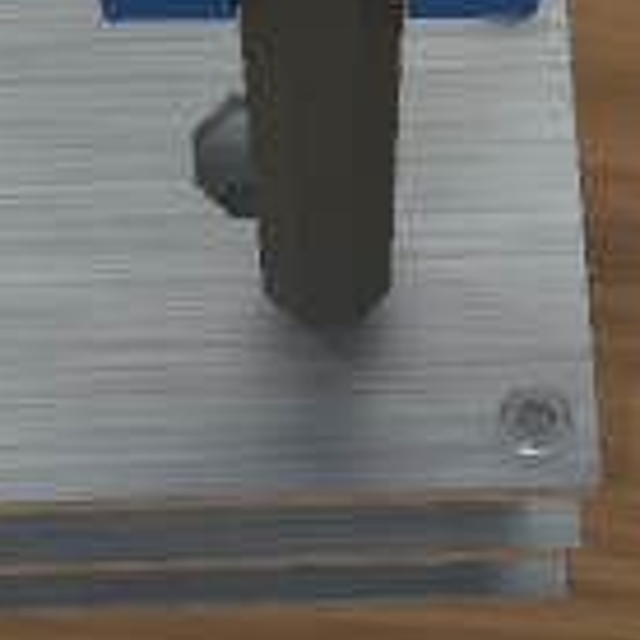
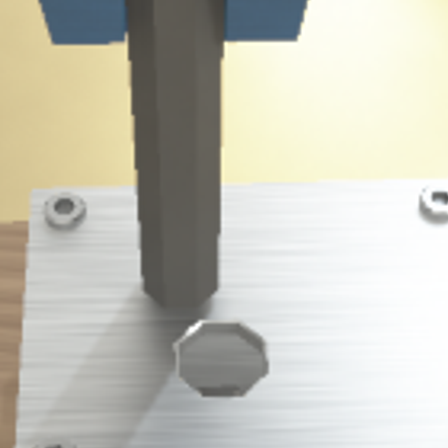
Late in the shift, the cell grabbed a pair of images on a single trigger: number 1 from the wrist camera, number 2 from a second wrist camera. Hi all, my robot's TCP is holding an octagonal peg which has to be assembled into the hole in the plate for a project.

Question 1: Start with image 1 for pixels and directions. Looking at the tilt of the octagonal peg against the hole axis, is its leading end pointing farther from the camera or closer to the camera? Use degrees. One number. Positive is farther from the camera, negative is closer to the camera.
0

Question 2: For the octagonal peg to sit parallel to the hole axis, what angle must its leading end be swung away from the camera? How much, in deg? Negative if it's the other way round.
0

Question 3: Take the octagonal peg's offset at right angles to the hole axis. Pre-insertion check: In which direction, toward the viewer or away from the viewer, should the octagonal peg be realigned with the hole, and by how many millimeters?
Away from the viewer, 12.7 mm

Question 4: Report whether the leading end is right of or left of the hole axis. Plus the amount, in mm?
5.2 mm right

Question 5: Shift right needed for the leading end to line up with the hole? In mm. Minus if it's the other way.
-5.2
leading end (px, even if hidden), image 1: [326, 269]
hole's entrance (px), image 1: [262, 153]
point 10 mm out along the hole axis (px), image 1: [258, 101]
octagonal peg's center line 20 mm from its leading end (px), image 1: [324, 169]
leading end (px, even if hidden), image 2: [180, 279]
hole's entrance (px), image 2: [221, 357]
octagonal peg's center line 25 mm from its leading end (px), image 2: [178, 167]
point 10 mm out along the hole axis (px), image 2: [222, 318]
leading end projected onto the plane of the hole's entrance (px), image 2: [180, 287]
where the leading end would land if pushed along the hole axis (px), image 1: [326, 278]
